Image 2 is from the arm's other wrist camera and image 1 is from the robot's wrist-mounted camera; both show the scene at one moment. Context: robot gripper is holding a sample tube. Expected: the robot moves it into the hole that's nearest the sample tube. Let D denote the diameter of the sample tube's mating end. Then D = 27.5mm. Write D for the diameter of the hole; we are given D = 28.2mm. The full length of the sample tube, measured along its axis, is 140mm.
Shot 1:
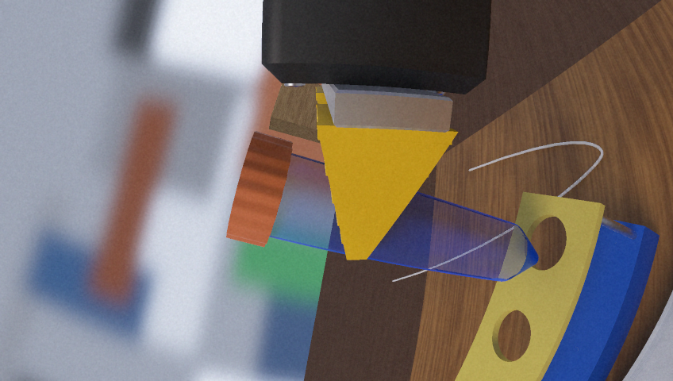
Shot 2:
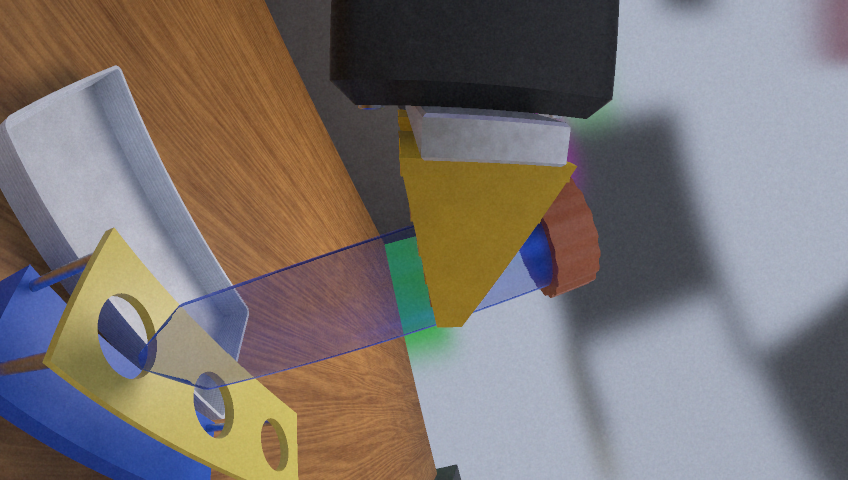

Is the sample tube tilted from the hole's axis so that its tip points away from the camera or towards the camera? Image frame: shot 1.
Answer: away

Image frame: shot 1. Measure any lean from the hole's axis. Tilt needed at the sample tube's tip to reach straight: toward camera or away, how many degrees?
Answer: Toward, 4°

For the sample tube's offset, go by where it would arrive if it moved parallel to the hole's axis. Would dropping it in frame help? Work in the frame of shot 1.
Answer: No

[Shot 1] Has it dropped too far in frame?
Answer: Yes

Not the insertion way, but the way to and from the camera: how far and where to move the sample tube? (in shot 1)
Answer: 4.4 mm closer to the camera

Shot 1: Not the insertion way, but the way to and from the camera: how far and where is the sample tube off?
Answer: 4.4 mm too far from the camera
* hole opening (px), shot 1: (544, 242)
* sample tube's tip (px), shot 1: (533, 258)
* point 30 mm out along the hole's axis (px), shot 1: (505, 231)
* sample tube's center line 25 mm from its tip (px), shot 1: (503, 251)
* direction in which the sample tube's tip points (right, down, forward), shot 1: [0.92, 0.26, 0.28]
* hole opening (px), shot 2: (129, 335)
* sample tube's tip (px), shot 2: (145, 361)
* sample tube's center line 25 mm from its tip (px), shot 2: (199, 345)
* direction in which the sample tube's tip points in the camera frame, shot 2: [-0.95, 0.31, -0.03]
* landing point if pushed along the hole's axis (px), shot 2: (144, 361)
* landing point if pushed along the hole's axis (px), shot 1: (533, 258)

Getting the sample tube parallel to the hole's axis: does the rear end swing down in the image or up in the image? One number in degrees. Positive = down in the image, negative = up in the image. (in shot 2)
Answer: 4

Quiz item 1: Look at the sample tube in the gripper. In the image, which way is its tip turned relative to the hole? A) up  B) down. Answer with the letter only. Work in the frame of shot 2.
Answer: B
